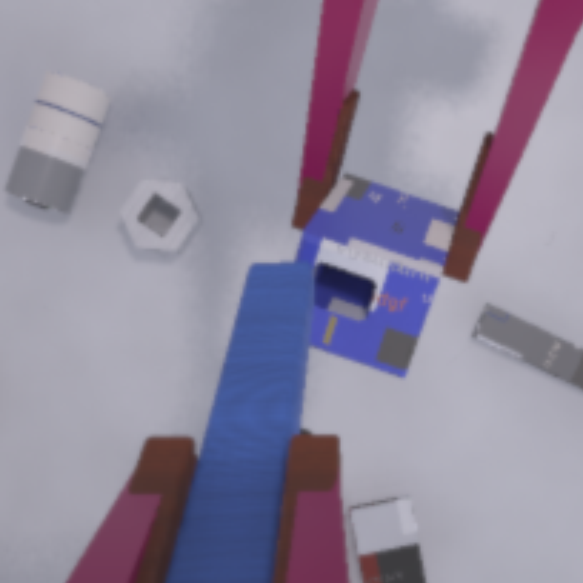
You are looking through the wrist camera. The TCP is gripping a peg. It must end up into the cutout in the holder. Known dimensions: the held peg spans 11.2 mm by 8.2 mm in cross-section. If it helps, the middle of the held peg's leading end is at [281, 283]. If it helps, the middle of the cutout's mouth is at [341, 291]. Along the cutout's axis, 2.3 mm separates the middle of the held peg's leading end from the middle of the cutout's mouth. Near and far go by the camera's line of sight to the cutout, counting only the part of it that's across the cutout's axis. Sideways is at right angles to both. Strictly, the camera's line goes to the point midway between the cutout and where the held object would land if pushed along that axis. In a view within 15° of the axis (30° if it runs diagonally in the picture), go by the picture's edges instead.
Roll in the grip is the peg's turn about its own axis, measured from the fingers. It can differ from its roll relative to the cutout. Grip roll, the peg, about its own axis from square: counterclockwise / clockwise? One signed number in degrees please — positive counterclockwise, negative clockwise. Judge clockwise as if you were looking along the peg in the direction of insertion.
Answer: 2
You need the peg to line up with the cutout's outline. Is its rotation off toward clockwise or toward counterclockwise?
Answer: It's off toward counterclockwise.
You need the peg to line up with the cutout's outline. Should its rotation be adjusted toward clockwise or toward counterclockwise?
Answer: It should be adjusted toward clockwise.
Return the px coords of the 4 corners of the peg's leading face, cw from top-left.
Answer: [247, 263], [312, 260], [315, 303], [252, 306]
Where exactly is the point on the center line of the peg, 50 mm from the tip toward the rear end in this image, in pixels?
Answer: [252, 446]
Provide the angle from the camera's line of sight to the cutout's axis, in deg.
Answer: 25°
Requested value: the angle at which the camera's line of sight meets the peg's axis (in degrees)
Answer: 25°
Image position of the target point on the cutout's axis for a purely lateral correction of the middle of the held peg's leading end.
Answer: [338, 296]
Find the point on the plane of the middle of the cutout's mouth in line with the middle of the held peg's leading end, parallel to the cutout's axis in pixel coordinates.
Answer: [285, 279]
